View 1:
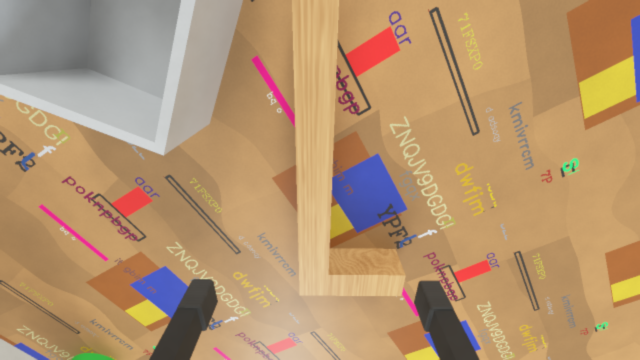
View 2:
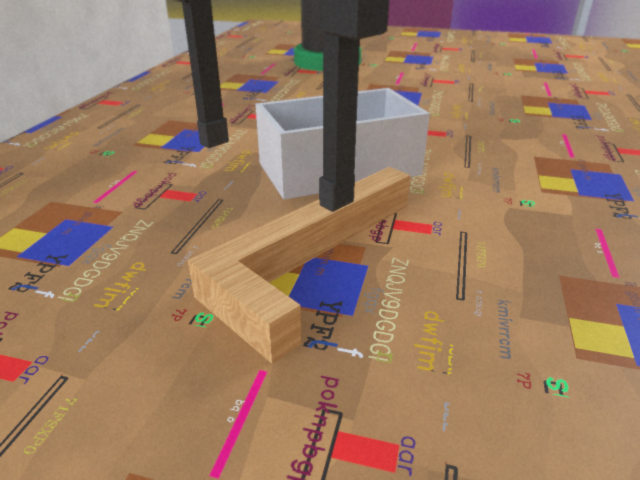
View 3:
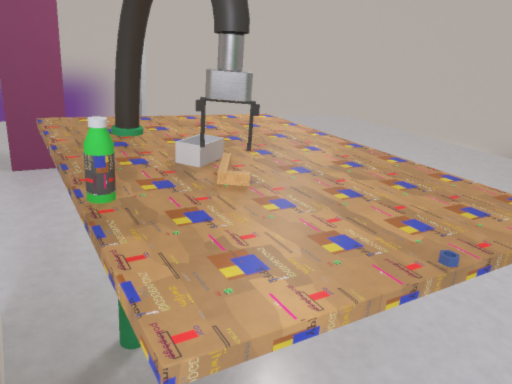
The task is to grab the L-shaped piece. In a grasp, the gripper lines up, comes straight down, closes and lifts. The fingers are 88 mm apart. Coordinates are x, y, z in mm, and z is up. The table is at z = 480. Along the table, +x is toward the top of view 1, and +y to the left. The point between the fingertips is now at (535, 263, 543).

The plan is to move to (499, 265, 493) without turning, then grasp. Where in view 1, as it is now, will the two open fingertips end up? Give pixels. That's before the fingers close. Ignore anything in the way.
(249, 268) and (380, 269)

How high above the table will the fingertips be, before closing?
13 mm

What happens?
A finger hits the L-shaped piece on the way in.

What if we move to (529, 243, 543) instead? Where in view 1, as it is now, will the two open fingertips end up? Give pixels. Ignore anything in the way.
(263, 299) and (458, 300)

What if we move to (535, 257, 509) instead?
(247, 240) and (406, 241)

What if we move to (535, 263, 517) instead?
(233, 250) and (399, 251)

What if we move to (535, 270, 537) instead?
(204, 279) and (395, 280)

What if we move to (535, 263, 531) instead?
(224, 270) and (407, 271)

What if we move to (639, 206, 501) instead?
(347, 27) and (558, 31)
